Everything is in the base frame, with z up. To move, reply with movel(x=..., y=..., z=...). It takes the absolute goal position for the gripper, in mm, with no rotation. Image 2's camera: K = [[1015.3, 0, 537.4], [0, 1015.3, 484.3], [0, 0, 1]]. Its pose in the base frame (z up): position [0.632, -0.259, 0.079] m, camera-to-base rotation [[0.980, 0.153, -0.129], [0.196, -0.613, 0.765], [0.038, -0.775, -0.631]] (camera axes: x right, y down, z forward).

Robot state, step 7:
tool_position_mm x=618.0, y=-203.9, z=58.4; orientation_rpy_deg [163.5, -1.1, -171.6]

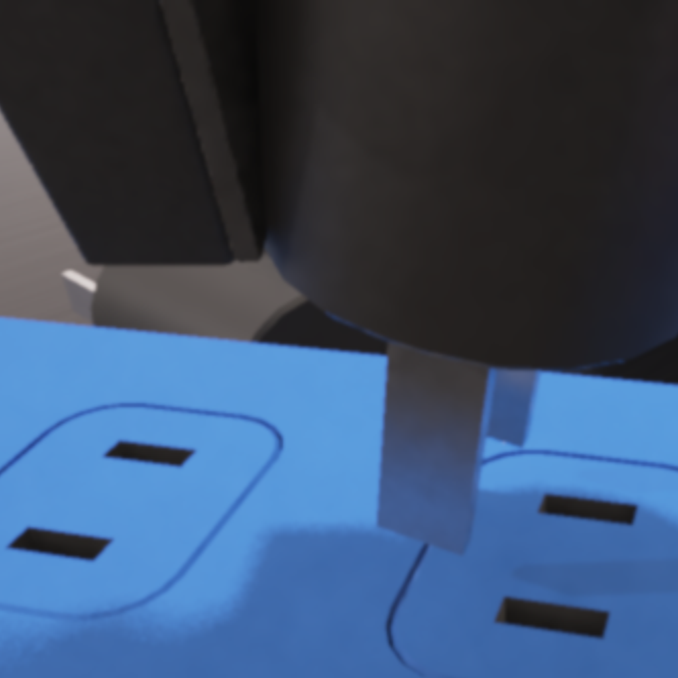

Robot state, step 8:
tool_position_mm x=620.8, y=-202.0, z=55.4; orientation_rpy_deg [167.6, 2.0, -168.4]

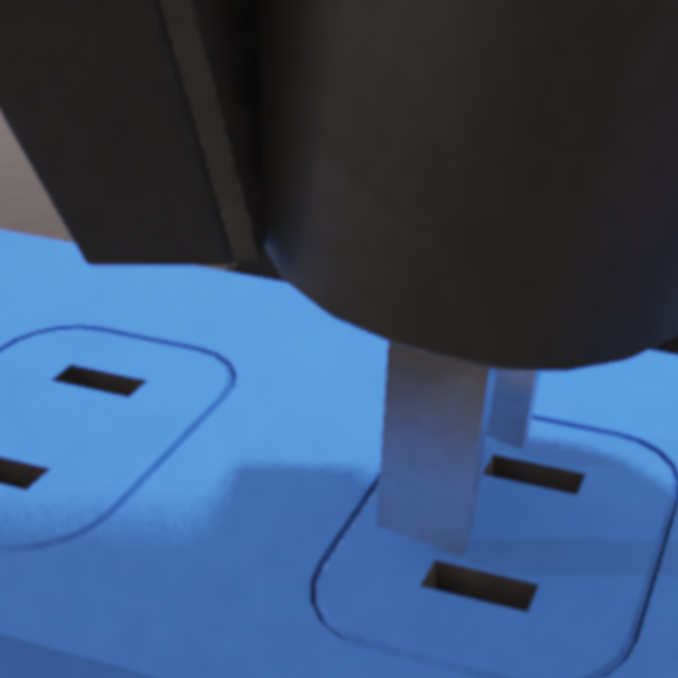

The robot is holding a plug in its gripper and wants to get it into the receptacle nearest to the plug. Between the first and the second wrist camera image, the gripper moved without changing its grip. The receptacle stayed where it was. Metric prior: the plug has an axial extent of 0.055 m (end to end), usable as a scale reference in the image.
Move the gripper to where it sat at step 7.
movel(x=618.0, y=-203.9, z=58.4)

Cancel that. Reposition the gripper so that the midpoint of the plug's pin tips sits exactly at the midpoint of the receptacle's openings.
movel(x=625.1, y=-203.9, z=53.7)
